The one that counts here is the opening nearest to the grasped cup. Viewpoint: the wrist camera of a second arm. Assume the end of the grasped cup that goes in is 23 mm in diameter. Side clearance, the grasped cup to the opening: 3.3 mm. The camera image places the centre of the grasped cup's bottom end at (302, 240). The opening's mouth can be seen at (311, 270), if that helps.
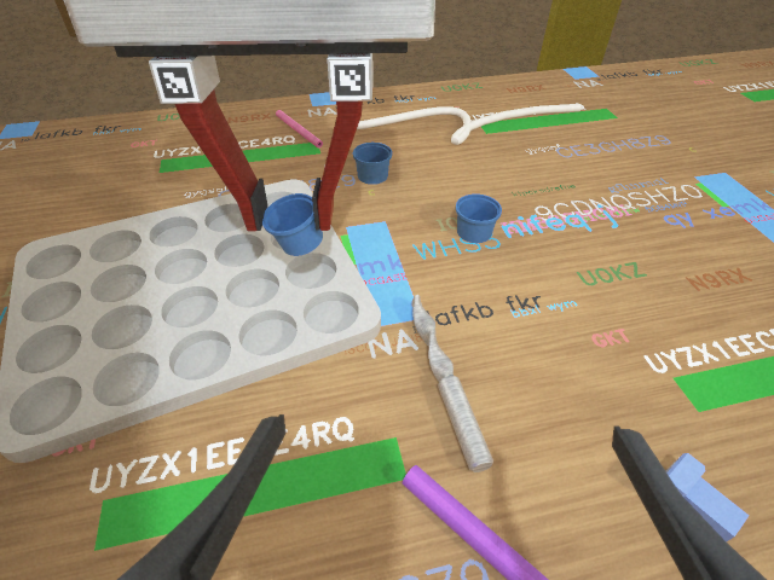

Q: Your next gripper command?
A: Swing the grasped cup's back end 13.9° right, pivoting on its leading end. Move the grasped cup 4.7 mm away from the camera. Then slide it straight in.
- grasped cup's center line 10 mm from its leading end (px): (295, 226)
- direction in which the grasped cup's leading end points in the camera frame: [0.24, 0.64, 0.73]
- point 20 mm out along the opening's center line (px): (307, 244)
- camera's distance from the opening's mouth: 28.3 cm
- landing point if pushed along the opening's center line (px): (308, 276)
